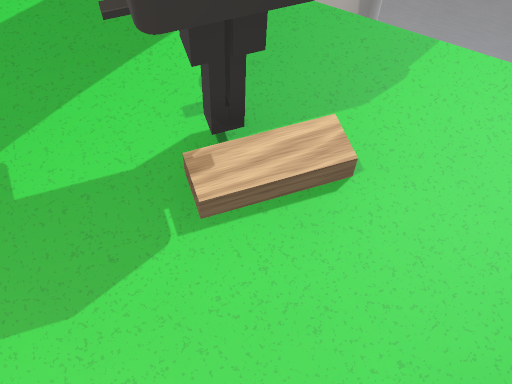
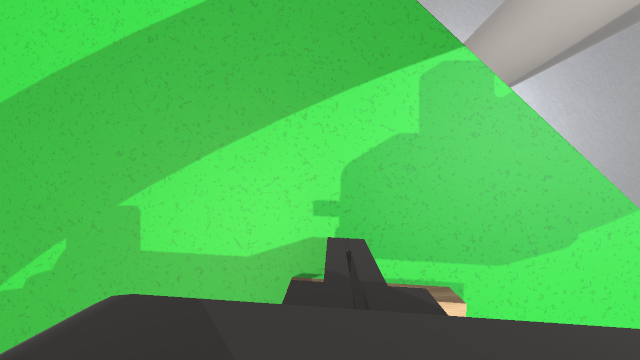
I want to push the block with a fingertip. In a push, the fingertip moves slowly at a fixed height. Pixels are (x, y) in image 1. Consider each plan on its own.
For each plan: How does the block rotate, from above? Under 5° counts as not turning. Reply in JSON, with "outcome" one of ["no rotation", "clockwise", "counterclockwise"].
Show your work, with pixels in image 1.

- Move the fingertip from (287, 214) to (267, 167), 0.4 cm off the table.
Center of mass: (269, 164)
The line of the push goes through the center of mass.
That leaves almost no lever to turn it.
Answer: {"outcome": "no rotation"}

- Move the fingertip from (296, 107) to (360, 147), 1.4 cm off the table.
Center of mass: (269, 164)
Looking along the push, its line passes 4.9 cm left of the center of mass.
Pushing on the left turns it clockwise.
Answer: {"outcome": "clockwise"}
